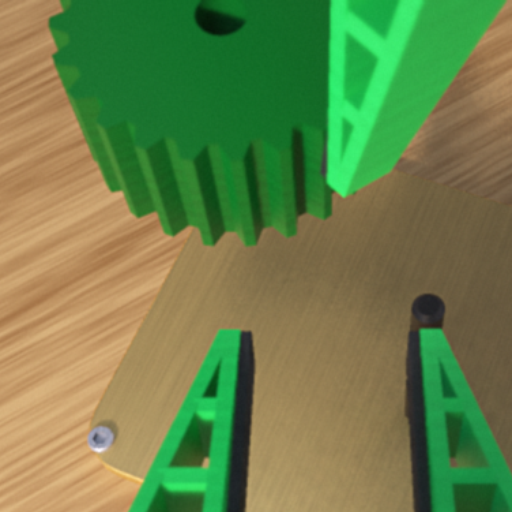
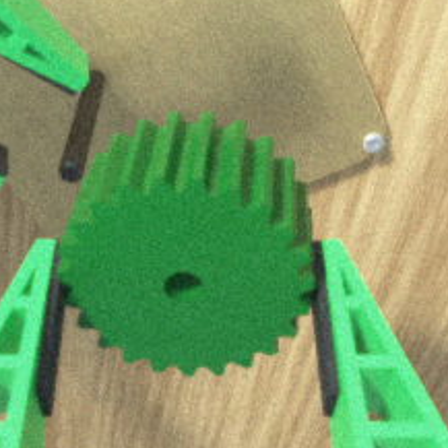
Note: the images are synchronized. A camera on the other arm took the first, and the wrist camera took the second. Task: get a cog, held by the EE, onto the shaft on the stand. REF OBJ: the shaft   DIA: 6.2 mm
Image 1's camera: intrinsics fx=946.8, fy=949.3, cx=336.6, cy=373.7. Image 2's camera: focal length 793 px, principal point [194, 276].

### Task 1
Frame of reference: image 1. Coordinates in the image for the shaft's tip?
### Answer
[428, 305]
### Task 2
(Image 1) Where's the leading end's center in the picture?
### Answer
[236, 116]
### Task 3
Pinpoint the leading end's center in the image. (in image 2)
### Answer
[195, 214]
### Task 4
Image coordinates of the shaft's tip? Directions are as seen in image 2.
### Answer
[70, 174]
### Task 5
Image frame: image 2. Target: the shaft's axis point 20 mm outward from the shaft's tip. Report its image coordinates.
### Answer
[57, 222]
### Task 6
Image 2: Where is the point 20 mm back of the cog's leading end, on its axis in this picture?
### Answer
[185, 279]
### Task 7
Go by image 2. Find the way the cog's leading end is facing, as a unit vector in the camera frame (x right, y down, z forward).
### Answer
[0.09, -0.64, 0.77]
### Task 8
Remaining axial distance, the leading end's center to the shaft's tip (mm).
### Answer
35.7 mm
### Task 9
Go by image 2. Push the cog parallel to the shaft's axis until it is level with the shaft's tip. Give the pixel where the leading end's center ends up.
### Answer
[198, 126]
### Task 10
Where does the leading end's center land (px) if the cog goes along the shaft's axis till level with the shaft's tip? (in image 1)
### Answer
[261, 239]
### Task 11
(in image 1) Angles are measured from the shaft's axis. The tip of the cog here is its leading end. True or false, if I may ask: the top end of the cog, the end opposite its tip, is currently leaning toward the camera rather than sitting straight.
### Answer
True
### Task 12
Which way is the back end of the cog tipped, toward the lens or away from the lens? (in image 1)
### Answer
Toward the lens
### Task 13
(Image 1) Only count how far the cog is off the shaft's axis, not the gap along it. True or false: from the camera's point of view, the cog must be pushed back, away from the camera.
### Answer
False
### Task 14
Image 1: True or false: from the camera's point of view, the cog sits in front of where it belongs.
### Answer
False
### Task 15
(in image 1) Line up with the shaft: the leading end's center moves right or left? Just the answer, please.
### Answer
Right
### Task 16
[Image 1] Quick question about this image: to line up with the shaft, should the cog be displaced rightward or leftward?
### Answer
It should be displaced rightward.
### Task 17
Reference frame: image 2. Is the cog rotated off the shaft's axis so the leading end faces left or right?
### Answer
Right
